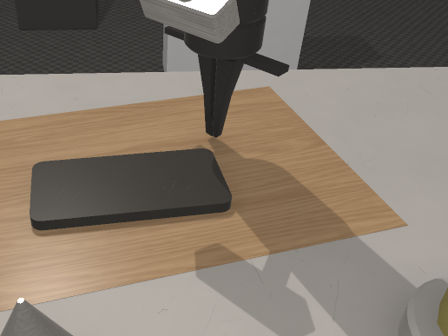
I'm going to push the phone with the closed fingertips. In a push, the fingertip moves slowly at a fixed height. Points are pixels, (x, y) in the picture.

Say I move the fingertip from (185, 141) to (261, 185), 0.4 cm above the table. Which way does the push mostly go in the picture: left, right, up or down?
right

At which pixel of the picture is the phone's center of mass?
(128, 185)

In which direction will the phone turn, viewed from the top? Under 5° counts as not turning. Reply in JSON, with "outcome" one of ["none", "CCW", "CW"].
{"outcome": "CW"}
